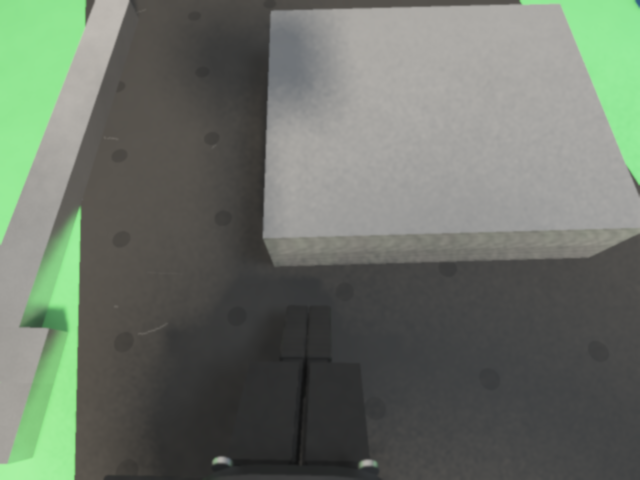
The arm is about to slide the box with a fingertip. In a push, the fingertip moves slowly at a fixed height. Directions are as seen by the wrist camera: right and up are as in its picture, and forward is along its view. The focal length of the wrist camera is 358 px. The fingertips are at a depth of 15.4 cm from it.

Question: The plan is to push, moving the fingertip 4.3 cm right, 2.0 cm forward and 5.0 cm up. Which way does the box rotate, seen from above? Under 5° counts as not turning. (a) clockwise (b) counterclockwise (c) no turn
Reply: c

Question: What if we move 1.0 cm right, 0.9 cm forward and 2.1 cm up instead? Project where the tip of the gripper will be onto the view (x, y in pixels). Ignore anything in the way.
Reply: [331, 274]

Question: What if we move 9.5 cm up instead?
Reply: [309, 105]

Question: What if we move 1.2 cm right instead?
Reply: [336, 325]
